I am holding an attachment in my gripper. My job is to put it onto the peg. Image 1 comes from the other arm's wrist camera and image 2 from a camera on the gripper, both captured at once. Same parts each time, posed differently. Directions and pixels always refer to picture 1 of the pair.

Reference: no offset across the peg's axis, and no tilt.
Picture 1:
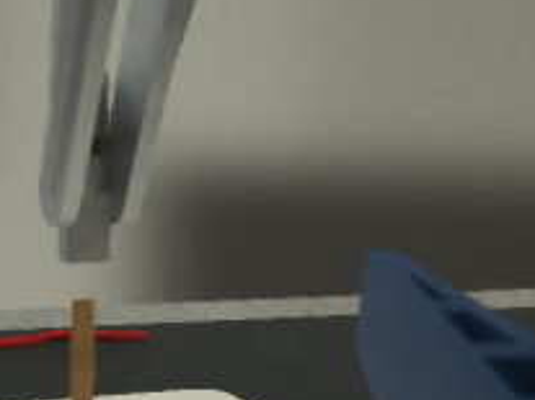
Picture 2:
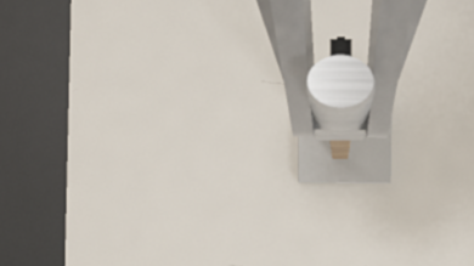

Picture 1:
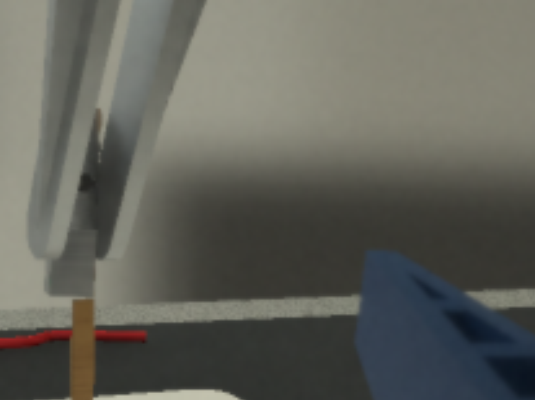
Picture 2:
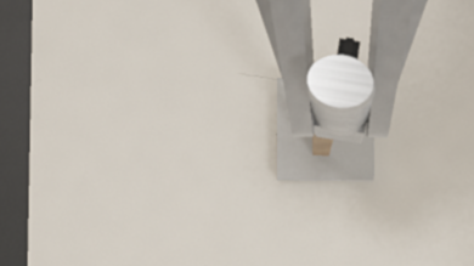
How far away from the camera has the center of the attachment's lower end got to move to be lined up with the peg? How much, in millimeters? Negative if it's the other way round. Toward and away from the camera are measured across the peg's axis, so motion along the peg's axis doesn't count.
1.5
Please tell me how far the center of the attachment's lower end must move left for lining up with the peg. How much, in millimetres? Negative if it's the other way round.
-3.9
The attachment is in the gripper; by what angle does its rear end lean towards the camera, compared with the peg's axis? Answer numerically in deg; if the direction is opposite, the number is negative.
-1
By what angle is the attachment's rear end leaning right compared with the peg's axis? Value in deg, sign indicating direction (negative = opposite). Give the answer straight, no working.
2
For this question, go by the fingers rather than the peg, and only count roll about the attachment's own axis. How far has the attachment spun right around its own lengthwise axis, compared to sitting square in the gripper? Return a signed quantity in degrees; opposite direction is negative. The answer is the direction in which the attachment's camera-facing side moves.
-8
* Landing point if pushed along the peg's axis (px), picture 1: [68, 300]

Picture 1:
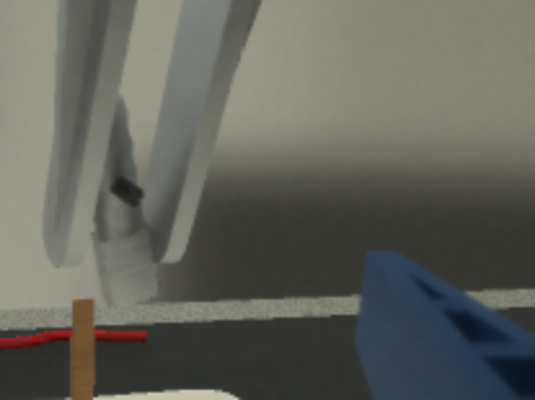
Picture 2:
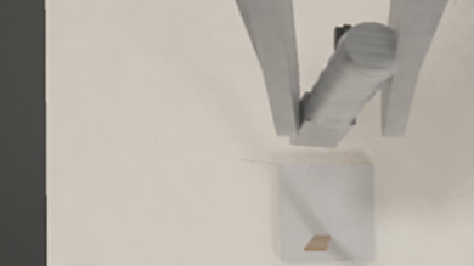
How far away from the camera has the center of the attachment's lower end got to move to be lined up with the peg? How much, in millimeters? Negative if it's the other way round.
27.7
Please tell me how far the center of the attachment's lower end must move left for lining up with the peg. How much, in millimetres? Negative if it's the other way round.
12.0
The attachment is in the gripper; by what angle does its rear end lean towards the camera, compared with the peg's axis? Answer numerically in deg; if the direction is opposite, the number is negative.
17
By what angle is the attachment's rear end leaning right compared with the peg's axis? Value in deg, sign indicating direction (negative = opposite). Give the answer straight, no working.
-10
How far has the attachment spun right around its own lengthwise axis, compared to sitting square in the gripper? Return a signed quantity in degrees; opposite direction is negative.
2
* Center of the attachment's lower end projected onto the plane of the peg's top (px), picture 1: [131, 320]

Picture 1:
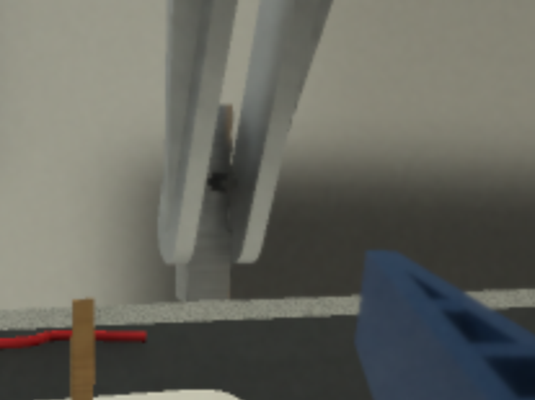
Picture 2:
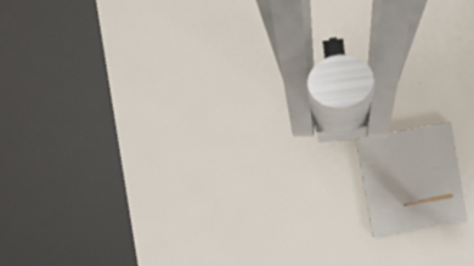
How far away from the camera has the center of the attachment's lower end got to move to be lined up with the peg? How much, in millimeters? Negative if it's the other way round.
10.7
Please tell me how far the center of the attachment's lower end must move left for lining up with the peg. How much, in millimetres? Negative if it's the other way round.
30.4
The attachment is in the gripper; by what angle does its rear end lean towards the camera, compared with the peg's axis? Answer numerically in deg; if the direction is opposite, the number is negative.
0
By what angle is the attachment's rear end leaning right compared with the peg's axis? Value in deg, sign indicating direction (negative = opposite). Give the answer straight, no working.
0
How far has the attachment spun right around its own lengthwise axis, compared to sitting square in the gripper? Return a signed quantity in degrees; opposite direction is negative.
8
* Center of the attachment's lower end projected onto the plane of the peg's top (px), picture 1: [201, 309]

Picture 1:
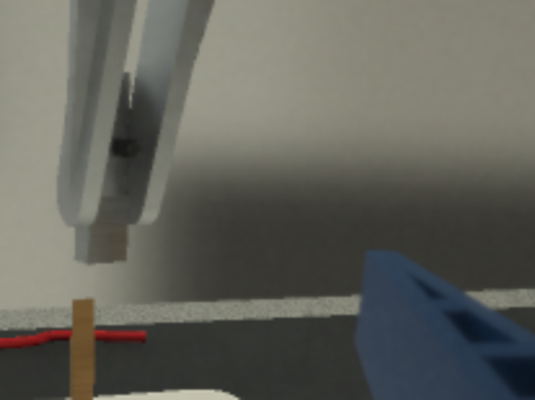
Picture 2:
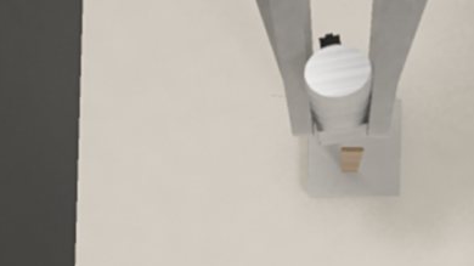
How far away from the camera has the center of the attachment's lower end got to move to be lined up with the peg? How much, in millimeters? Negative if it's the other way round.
2.4
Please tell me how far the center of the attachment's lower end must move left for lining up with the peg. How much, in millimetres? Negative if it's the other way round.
4.2
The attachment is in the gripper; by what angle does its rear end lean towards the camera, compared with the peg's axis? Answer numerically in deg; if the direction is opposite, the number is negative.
2
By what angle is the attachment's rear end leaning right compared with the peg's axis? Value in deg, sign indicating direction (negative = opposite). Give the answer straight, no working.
2
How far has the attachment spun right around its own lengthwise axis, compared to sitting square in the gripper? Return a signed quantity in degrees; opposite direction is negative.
10
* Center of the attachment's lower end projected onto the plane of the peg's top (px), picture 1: [99, 301]

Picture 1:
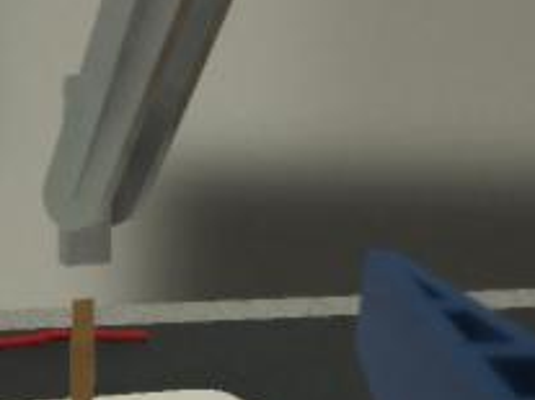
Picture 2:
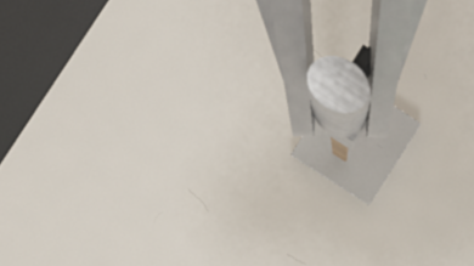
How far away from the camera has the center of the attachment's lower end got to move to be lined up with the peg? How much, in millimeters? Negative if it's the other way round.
0.0
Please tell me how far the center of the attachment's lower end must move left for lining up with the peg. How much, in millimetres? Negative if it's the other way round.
0.1
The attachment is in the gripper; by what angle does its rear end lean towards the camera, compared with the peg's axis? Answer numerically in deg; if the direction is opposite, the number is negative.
0
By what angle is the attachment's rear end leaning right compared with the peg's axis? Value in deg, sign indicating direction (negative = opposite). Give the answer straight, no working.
0
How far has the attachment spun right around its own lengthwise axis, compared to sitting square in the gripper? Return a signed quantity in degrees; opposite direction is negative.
-32
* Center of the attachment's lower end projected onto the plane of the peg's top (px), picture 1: [84, 299]
